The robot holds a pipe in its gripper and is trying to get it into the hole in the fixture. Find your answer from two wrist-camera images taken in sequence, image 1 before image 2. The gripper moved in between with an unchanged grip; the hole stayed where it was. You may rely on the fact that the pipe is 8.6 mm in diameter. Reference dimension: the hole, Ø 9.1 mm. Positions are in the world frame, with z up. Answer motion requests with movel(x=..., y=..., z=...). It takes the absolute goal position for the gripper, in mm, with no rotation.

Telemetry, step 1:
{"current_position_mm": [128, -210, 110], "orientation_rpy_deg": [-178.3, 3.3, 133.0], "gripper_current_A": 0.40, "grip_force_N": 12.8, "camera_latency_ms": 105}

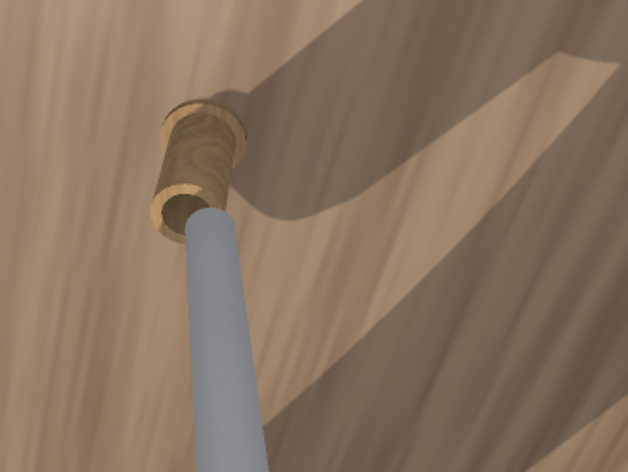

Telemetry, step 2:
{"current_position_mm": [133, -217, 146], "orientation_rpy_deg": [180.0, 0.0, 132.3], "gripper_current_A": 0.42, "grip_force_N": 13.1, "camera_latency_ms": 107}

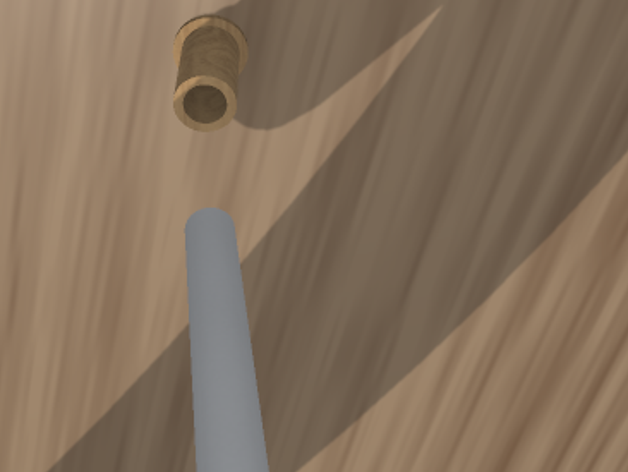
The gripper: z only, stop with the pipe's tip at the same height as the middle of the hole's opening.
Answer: movel(x=133, y=-217, z=106)
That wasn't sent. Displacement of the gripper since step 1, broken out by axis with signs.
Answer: [5, -7, 36]
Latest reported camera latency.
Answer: 107 ms
